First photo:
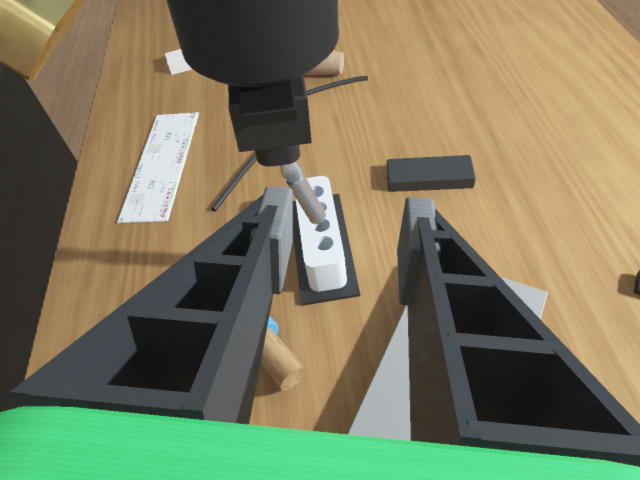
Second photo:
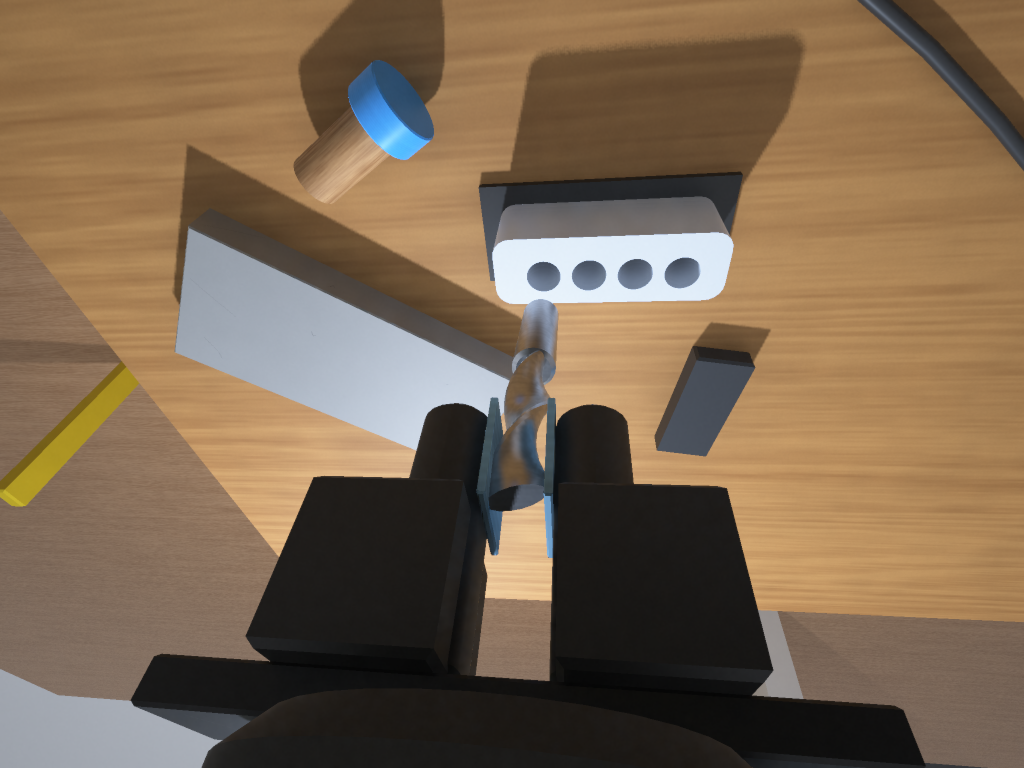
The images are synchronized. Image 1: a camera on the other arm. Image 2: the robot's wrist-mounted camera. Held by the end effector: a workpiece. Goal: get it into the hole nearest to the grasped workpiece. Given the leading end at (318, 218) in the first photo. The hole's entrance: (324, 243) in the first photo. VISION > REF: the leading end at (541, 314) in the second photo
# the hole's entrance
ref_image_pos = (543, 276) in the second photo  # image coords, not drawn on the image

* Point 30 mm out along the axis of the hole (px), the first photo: (319, 212)
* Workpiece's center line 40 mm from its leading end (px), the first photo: (292, 174)
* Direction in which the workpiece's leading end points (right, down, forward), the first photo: [0.34, 0.57, 0.75]
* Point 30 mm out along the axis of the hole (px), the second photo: (539, 328)
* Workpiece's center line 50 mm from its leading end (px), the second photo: (530, 393)
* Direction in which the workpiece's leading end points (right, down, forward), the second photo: [0.10, -0.47, 0.87]
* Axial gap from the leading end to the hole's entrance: 24.8 mm
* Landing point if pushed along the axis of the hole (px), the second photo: (544, 273)
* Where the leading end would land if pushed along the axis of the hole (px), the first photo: (322, 243)
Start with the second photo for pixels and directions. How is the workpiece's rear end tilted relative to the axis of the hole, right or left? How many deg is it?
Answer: Left, 1 deg
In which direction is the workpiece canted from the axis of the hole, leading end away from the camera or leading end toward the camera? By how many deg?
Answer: Away, 14 deg
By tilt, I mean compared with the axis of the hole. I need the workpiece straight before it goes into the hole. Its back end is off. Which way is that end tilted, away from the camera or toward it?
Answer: Toward the camera.
